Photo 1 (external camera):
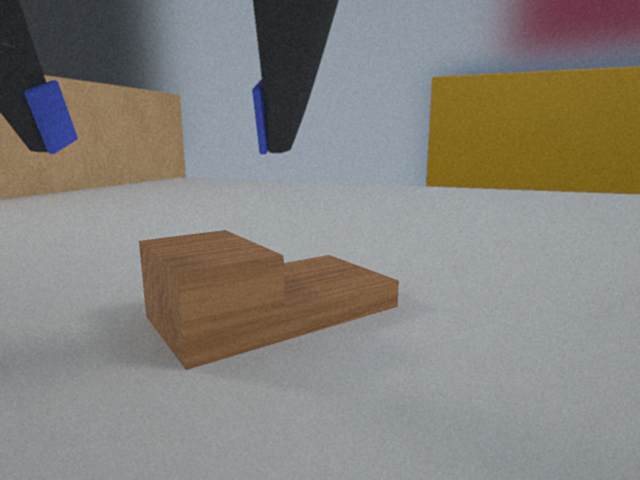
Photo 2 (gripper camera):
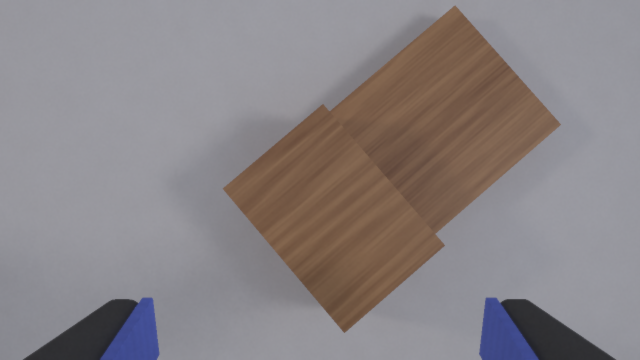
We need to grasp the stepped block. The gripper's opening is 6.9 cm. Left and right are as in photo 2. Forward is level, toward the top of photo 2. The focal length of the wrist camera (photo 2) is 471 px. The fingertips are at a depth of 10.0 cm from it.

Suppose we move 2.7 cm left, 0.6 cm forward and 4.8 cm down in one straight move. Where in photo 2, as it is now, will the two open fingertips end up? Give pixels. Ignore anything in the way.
(123, 266) and (342, 266)

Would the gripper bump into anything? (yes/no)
yes

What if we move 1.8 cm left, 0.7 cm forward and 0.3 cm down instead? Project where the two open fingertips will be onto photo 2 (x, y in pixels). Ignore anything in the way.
(81, 289) and (396, 289)

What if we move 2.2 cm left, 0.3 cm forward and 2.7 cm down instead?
(111, 290) and (366, 289)
